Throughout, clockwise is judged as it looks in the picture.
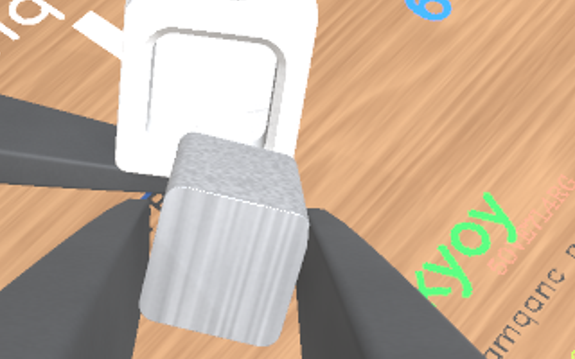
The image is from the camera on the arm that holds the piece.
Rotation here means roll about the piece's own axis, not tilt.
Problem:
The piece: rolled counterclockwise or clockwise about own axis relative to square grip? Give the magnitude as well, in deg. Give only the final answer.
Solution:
11° clockwise
